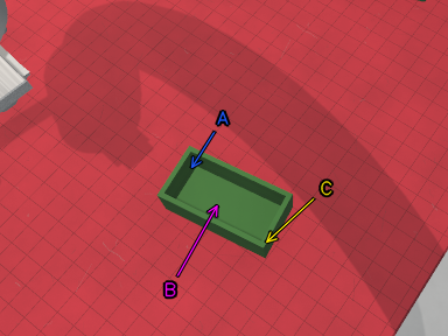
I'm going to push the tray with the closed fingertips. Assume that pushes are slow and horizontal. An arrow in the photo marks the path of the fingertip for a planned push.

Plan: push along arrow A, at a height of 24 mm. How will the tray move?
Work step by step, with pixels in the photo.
The push goes from (214, 132) to (192, 167).
In the photo, it goes mostly down.
The center of mass is at (227, 203). Projected to the push's height, it's at (226, 198).
The push's line passes left of the center of mass.
Pushing down, left of the center of mass, turns it counterclockwise.
Answer: It slides, and turns counterclockwise by about 20° (seen from above).
